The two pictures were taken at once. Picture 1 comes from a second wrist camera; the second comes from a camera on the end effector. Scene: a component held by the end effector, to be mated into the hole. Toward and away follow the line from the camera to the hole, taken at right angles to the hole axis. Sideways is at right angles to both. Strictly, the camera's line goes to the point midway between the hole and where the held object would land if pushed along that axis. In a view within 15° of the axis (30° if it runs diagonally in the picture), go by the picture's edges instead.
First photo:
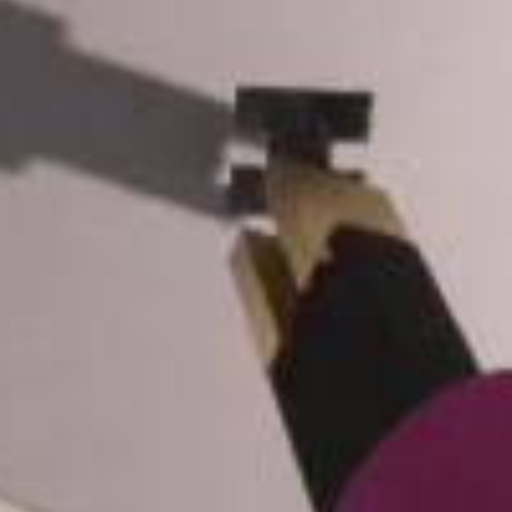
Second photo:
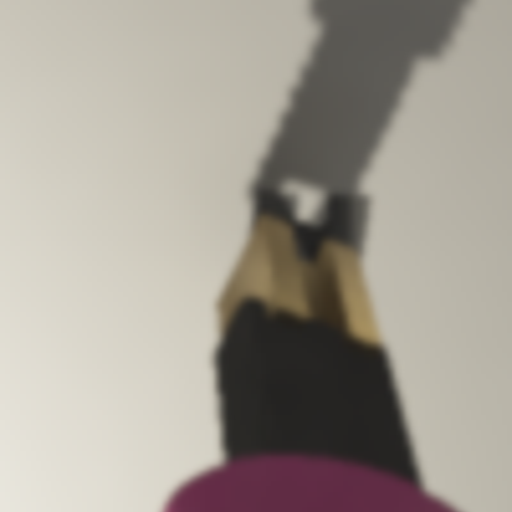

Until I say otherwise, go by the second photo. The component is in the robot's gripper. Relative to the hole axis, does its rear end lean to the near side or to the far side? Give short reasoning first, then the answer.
Tip at [286, 275]
30 mm back along its center line: [321, 471]
If it were straight, that would be at [360, 443]
The difference has a component of 10.7 px to the far side
At about 12.79 px/mm, that's 10.7 / 12.79 = 0.8 mm
Its rear end leans asin(0.8 / 30) = 2° that way, so its tip points to the near side
Answer: far side

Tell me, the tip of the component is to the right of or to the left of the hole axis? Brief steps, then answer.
Tip at [286, 275], hole at [306, 248]
Gap along the axis ≈ 6.4 mm
Pushed straight in, it lands at [273, 246]
Its miss has a component of 29.4 px left
Scale that way ≈ 11.84 px/mm
Offset = 29.4 / 11.84 = 2.5 mm
Answer: left

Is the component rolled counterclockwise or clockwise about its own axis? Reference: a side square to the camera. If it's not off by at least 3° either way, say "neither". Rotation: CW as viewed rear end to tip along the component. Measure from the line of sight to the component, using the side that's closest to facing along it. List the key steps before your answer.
Across its tip, its midline runs from [240, 257] to [331, 292]
Square to the camera, that would run from [236, 284] to [336, 265]
So it's rolled about 35° clockwise
Answer: clockwise

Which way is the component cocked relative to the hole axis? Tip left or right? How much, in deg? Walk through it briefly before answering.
Tip at [286, 275]
30 mm back along its center line: [321, 471]
If it were straight, that would be at [360, 443]
The difference has a component of 47.1 px left
At about 14.97 px/mm, that's 47.1 / 14.97 = 3.1 mm
Its rear end leans asin(3.1 / 30) = 6° that way, so its tip points right
Answer: right, 6°

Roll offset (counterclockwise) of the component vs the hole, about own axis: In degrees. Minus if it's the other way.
-18

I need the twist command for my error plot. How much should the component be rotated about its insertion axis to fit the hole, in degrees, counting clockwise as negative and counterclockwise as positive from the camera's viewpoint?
18°

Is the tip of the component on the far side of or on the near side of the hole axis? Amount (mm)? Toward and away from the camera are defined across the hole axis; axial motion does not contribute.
near side, 1.5 mm

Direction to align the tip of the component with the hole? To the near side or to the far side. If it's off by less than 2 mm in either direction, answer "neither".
neither
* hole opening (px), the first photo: [298, 154]
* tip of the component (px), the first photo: [305, 222]
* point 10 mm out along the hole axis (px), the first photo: [314, 202]
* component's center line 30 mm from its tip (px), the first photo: [400, 449]
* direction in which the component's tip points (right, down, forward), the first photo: [-0.12, -0.32, 0.94]
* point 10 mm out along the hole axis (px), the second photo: [329, 293]
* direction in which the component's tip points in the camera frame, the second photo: [0.03, -0.31, 0.95]
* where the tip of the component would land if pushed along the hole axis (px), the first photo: [295, 191]
